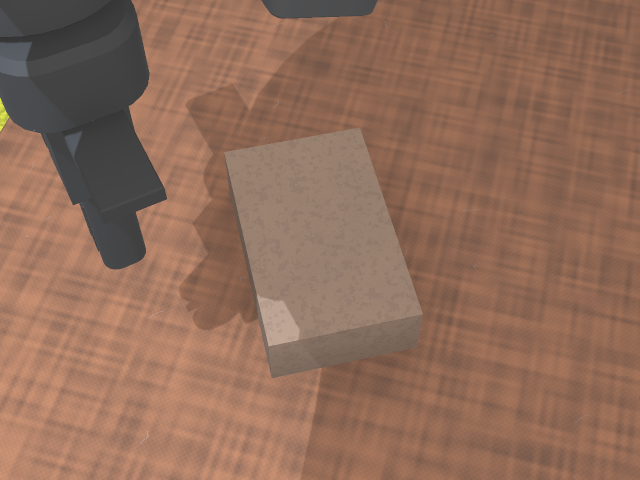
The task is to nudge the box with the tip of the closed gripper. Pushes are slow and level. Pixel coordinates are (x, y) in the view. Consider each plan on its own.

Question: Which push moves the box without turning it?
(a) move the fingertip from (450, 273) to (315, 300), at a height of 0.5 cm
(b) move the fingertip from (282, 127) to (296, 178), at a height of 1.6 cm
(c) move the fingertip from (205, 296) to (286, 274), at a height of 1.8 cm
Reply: (b)

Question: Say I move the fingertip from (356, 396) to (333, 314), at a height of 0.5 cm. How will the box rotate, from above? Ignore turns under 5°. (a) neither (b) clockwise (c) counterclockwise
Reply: a

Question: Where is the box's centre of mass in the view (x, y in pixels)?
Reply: (317, 247)
